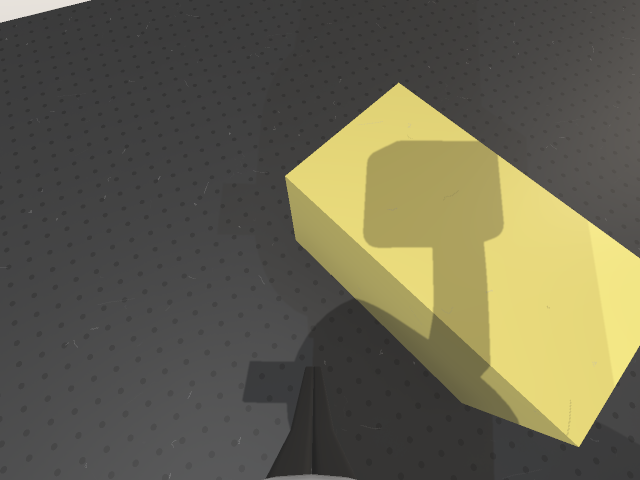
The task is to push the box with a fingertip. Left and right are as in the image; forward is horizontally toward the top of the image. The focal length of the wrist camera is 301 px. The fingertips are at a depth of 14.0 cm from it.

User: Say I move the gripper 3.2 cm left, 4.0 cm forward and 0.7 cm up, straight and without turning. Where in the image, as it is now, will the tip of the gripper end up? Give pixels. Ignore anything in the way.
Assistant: [248, 283]

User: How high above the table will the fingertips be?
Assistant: 2.1 cm

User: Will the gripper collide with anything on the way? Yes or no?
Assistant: No

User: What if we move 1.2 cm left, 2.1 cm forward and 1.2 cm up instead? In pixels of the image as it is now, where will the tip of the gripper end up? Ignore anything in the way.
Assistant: [286, 321]

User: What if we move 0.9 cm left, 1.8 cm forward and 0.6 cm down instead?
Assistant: [295, 330]

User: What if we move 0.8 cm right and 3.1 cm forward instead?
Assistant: [330, 303]

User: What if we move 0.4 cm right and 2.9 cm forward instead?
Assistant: [321, 308]
